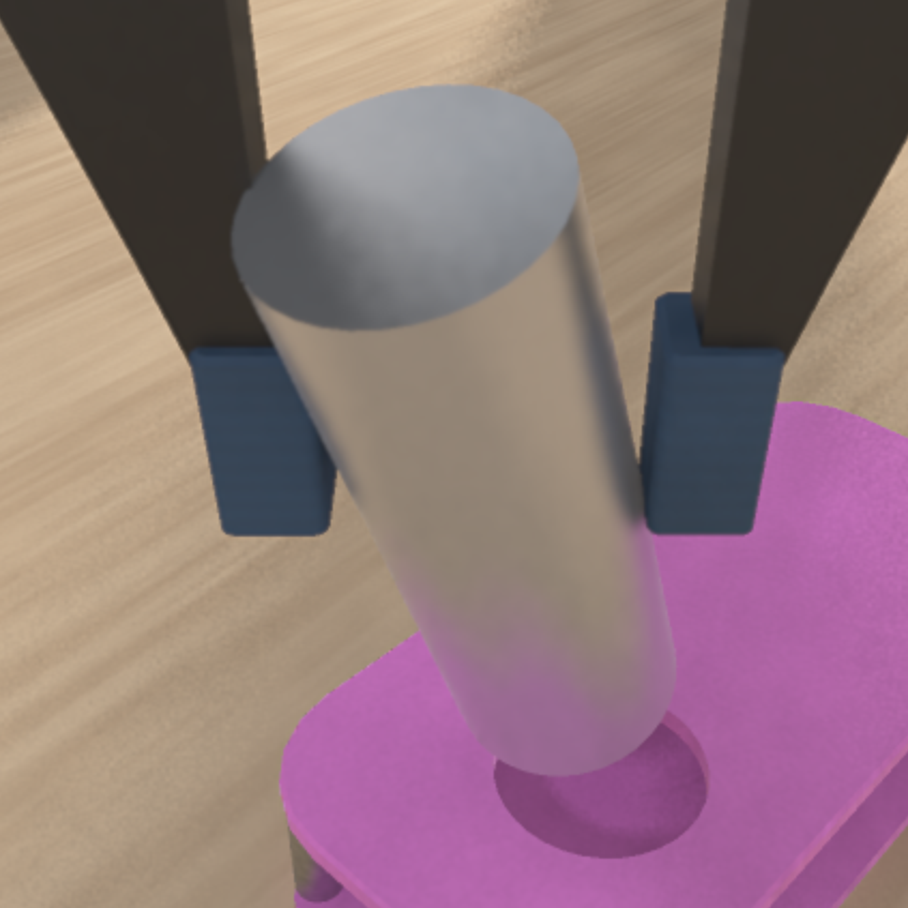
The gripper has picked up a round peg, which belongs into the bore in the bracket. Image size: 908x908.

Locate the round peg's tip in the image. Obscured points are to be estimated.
(565, 671)
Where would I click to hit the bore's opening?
(601, 767)
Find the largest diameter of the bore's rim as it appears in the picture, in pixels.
217 px
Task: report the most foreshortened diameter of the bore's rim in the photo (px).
168 px
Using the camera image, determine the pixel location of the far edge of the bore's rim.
(605, 688)
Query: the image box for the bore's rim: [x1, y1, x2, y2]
[493, 688, 709, 857]
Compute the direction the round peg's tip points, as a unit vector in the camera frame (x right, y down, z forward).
[0.20, 0.60, 0.78]
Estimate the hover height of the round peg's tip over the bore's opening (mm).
12.8 mm
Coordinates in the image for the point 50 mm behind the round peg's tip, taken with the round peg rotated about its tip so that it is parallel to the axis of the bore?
(600, 112)
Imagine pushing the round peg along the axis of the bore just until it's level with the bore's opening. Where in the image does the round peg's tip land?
(558, 769)
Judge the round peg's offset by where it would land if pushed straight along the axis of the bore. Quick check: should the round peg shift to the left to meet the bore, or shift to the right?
It should shift to the right.
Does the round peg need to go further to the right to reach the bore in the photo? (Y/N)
Y
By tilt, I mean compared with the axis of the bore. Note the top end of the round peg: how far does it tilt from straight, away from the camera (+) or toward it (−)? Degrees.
-18°
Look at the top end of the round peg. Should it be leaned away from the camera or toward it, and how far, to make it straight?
Away from the camera, 18 degrees
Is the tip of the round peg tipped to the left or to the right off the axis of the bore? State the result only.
right
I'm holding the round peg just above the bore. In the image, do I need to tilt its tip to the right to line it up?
No
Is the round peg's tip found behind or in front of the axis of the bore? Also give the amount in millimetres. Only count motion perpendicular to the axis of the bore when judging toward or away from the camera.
in front, 0.7 mm
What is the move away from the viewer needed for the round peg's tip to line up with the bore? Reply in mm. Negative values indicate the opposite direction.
0.7
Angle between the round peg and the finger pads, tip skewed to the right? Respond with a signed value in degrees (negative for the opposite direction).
12
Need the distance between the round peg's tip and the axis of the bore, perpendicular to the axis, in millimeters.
3.9 mm
